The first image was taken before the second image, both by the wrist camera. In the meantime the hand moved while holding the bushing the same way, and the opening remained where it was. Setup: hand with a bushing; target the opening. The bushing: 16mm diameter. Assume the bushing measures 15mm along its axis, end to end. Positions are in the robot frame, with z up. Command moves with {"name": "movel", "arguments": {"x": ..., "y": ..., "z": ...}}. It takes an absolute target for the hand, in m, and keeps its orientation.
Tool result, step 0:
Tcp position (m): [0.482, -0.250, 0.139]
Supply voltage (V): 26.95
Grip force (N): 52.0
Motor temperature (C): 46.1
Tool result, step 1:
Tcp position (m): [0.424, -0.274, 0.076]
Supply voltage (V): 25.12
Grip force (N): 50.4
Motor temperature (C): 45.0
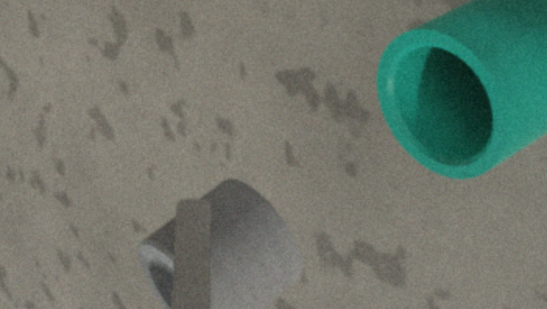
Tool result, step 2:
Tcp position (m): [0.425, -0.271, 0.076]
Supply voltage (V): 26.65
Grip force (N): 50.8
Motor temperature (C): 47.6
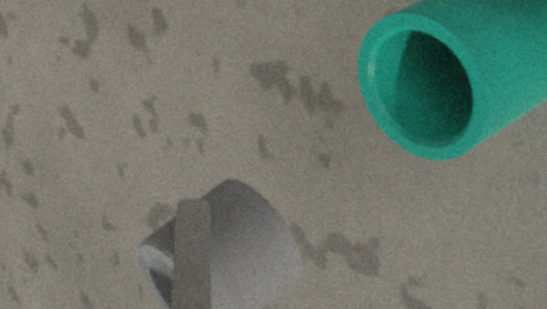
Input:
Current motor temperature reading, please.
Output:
47.6 C
